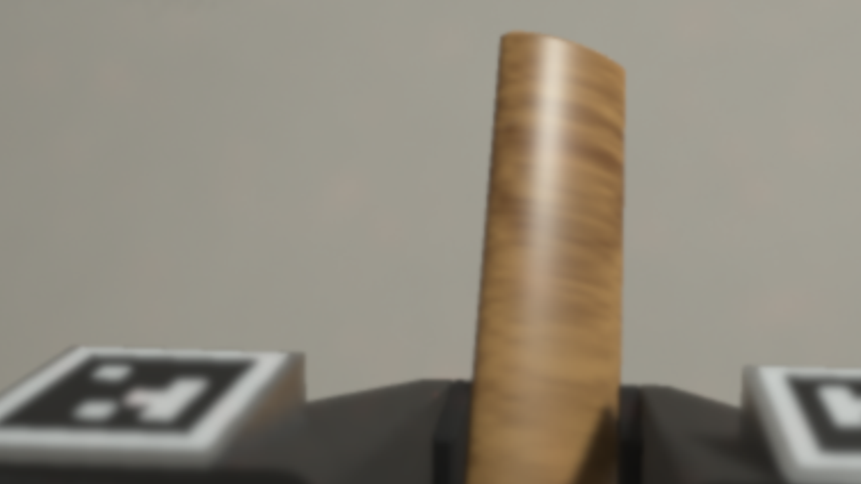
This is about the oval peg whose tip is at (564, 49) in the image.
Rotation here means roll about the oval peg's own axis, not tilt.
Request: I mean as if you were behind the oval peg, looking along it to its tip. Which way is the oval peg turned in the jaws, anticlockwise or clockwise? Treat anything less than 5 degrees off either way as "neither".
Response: clockwise
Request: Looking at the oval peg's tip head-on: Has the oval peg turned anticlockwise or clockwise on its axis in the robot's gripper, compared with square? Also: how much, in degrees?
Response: 27 degrees anticlockwise
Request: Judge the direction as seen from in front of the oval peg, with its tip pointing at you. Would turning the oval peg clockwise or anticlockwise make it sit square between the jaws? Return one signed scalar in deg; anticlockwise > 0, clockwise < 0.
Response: -27
